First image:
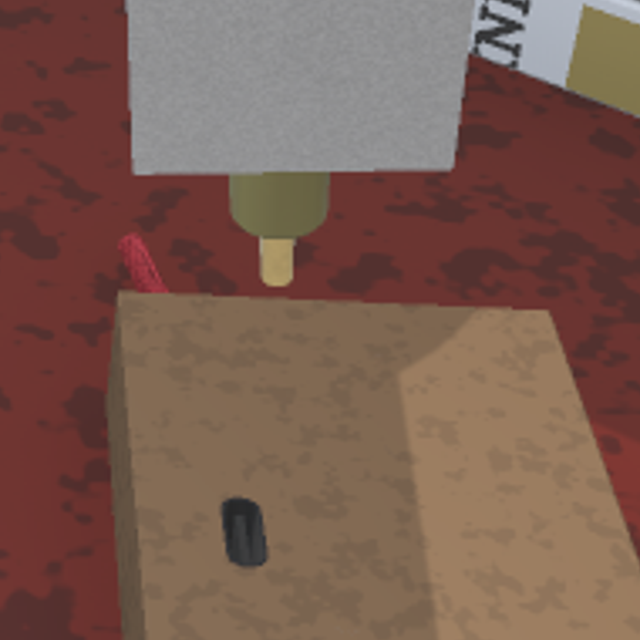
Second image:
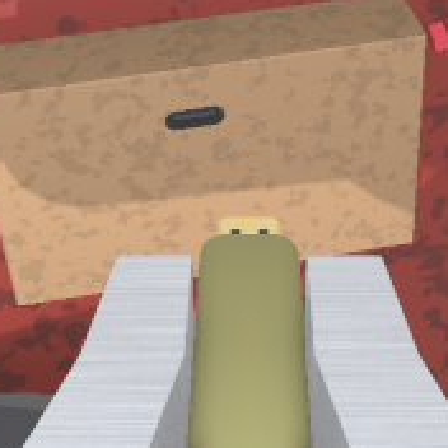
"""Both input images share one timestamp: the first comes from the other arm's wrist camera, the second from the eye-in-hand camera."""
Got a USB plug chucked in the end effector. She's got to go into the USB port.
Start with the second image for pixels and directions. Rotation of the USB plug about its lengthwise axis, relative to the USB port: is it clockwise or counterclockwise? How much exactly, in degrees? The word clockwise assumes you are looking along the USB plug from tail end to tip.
Clockwise, 3.1 degrees
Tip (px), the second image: [249, 224]
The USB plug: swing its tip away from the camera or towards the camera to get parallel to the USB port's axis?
Towards
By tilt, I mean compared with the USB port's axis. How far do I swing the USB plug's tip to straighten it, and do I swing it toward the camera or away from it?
8.3°, toward the camera
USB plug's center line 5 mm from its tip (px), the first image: [276, 207]
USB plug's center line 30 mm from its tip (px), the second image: [249, 380]
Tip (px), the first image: [275, 253]
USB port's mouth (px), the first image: [244, 532]
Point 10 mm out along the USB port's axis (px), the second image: [204, 157]
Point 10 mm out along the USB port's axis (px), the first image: [258, 440]
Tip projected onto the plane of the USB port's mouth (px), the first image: [237, 504]
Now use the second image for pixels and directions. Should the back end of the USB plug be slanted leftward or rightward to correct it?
It should be slanted rightward.
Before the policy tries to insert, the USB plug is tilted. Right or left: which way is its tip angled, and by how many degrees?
Right, 9.0 degrees
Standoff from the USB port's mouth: 26.2 mm
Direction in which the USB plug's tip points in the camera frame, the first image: [0.06, 0.70, 0.71]
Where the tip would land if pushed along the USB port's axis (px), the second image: [218, 113]
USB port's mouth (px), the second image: [194, 118]
